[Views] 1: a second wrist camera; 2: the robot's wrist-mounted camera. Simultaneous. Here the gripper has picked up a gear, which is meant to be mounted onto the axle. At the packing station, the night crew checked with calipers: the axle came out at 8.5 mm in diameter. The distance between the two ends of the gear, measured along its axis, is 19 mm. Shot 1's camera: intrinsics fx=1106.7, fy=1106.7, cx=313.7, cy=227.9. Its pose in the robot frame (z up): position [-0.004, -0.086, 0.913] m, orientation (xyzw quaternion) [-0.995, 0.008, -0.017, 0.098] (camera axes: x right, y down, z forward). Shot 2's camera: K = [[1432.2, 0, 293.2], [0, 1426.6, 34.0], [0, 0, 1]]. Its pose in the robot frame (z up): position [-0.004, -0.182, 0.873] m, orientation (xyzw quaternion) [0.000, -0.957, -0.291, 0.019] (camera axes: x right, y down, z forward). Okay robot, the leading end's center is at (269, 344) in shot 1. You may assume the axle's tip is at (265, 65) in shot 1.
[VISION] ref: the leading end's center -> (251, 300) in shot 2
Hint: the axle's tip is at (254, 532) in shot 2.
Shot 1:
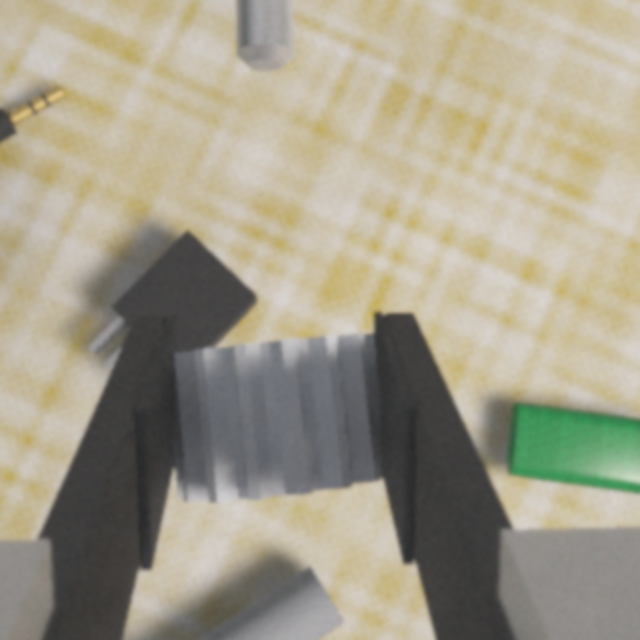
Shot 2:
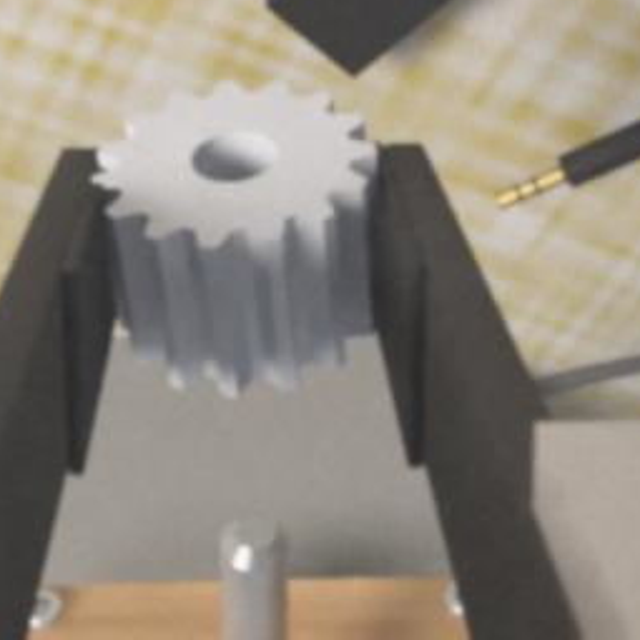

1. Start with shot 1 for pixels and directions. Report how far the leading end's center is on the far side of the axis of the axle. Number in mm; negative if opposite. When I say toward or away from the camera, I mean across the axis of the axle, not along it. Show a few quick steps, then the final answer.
Shot 1: leading end at (269, 344), axle at (265, 65)
Shot 2: leading end at (251, 300), axle at (254, 532)
Let g be the gap along the axis, d the offset away from shot 1's camera, and s the offset to the right in shot 1
s ≈ 0.2 mm
In shot 1 it looks 37.7 mm out along the axis: 0.94 g + 0.34 d = 37.7
In shot 2 it looks 23.6 mm out along the axis: 0.6 g + 0.8 d = 23.6
Solving: g = 40.4 mm, d = -0.8 mm
Answer: -0.8

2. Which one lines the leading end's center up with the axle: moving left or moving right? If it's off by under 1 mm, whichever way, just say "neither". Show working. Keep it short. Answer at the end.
Leading end at (269, 344), axle at (265, 65)
Gap along the axis ≈ 40.3 mm
Pushed straight on, it lands at (266, 63)
Its miss has a component of 1.2 px right
Scale that way ≈ 6.95 px/mm
Offset = 1.2 / 6.95 = 0.2 mm
Answer: neither

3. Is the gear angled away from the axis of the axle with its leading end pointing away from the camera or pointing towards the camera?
towards
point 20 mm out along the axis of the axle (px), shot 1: (267, 200)
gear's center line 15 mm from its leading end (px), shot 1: (281, 456)
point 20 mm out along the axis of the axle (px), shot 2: (254, 422)
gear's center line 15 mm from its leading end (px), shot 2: (237, 188)
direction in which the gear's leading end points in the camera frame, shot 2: [0.08, 0.86, 0.51]
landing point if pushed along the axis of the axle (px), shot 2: (253, 537)
